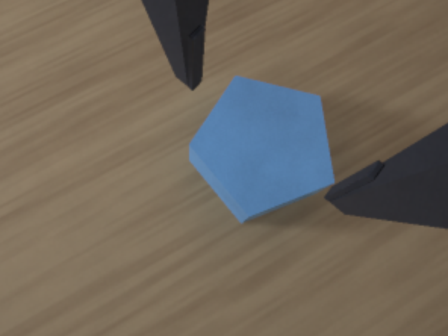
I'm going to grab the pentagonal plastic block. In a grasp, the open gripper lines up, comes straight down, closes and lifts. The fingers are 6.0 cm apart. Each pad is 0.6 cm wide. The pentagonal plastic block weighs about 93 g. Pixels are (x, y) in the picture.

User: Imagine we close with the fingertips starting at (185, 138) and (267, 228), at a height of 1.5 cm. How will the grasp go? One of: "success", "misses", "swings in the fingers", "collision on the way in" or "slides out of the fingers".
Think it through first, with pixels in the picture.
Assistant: Way in: clear.
The fingers overlap it by 1.8 cm from their tips.
Width at the pads: 4.6 cm
Once gripped, the pads press on it about 20° from head-on.
Weight: about 93 g
Center of mass: (260, 149), 2.5 cm horizontally from the middle of where it's gripped
The pads can hold that.
Answer: success
